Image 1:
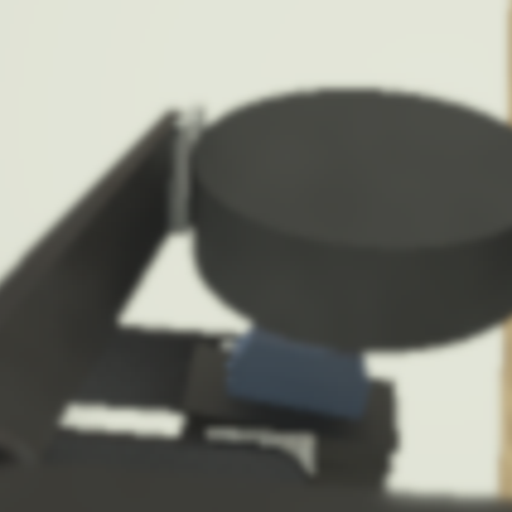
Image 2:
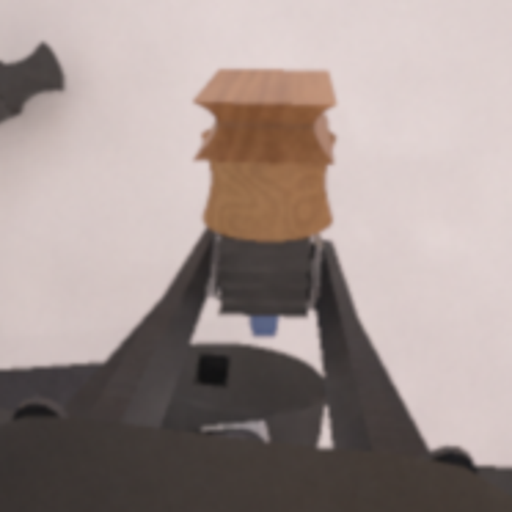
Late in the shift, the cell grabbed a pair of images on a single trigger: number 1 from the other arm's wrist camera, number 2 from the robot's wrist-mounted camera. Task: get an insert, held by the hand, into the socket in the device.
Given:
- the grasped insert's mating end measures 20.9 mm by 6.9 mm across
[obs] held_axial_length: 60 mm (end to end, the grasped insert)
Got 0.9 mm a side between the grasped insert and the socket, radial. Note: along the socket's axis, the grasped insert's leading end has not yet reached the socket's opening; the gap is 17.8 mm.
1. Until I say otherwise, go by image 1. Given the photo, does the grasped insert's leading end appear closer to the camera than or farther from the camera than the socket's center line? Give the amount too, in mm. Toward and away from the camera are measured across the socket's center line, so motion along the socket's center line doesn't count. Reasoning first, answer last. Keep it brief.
Image 1: tip at [306, 341], socket at [364, 287]
Image 2: tip at [265, 321], socket at [212, 369]
Let g be the gap along the axis, d the offset away from image 1's camera, and s the offset to the right in image 1
s ≈ -7.8 mm
In image 1 it looks 8.8 mm out along the axis: 0.85 g - 0.52 d - 0.01 s = 8.8
In image 2 it looks 12.2 mm across the axis (right is positive): 1.0 d + 0.06 s = 12.2
Solving: g = 18.0 mm, d = 12.7 mm
Final answer: Farther, 12.7 mm

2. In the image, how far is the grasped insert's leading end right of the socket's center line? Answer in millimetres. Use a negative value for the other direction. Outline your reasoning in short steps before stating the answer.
Tip at [306, 341], socket at [364, 287]
Gap along the axis ≈ 17.8 mm
Pushed straight in, it lands at [311, 238]
Its miss has a component of 56.1 px left
Scale that way ≈ 7.2 px/mm
Offset = 56.1 / 7.2 = 7.8 mm
Final answer: -7.8

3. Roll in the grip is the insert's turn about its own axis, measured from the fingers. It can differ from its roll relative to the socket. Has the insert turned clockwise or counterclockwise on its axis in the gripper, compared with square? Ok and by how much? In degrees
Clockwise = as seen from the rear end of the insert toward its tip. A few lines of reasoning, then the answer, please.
Across its tip, its midline runs from [251, 331] to [361, 352]
Square in the fingers, that would run from [251, 330] to [361, 352]
So it's rolled about 0°
Final answer: 0 deg

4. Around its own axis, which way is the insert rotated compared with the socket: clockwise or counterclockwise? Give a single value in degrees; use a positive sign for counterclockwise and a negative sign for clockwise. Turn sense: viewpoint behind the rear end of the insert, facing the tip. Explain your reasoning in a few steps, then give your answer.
Across its tip, its midline runs from [251, 331] to [361, 352]
Matched to the socket, that would run from [251, 330] to [361, 353]
So it's rolled about 2° clockwise
Final answer: -2

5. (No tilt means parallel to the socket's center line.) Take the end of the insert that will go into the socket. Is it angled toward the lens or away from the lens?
Away from the lens

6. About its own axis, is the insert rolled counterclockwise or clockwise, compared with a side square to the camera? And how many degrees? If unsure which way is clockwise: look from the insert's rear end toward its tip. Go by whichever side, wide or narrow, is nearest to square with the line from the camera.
Clockwise, 5 deg
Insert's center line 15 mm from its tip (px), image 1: [287, 424]
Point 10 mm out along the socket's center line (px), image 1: [360, 348]
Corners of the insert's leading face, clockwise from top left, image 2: [257, 307], [277, 307], [275, 337], [252, 336]
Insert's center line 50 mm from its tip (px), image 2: [269, 126]
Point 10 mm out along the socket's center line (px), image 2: [216, 334]
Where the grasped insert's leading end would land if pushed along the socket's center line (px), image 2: [258, 386]

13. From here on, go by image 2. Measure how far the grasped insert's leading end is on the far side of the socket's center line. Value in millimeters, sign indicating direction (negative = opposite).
-8.1

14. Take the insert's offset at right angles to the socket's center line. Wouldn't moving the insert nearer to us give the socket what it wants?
No
